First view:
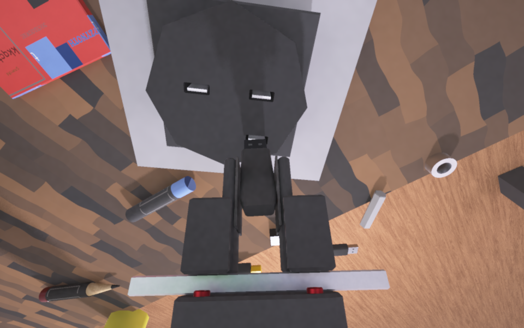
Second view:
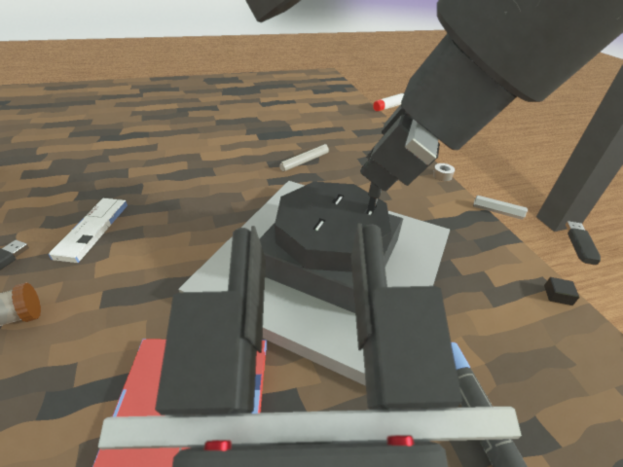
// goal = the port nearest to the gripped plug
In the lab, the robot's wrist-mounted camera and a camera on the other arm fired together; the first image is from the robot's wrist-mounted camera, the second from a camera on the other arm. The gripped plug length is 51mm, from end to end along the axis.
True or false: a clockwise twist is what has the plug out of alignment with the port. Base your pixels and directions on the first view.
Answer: False

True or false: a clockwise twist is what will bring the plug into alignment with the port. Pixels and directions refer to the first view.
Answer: True

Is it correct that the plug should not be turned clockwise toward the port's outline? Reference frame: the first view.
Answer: No

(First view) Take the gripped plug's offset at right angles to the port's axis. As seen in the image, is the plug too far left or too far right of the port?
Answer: Too far left

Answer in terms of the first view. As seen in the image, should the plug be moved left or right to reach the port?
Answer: Right

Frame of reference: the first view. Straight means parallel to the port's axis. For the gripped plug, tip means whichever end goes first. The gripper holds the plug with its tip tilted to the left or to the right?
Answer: The tip is tilted to the left.

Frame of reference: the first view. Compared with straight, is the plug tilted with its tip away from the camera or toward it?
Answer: It's tilted with its tip toward the camera.

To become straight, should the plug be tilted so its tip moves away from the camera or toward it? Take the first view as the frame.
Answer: It should be tilted so its tip moves away from the camera.
